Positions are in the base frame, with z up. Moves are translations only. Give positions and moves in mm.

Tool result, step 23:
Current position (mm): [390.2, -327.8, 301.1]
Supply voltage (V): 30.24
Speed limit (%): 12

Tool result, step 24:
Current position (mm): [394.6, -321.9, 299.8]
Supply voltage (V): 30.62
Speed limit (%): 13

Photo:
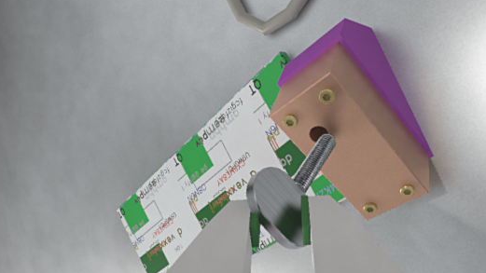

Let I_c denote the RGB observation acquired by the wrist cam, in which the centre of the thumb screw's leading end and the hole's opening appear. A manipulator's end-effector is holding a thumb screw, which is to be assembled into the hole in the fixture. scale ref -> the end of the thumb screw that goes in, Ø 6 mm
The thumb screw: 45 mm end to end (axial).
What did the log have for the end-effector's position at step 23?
[390.2, -327.8, 301.1]
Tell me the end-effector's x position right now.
394.6
